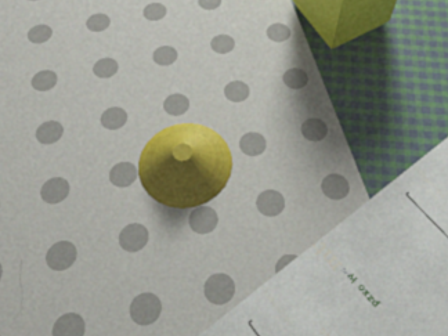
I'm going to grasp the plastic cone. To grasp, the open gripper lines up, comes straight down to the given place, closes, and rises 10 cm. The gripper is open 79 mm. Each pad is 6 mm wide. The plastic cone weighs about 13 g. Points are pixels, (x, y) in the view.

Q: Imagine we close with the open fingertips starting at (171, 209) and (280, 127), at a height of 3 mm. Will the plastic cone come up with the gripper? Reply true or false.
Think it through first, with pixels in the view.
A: Way in: clear.
The fingers overlap it by 5 mm from their tips.
They meet a corner or a slope.
That's too steep for friction to hold.
Answer: false
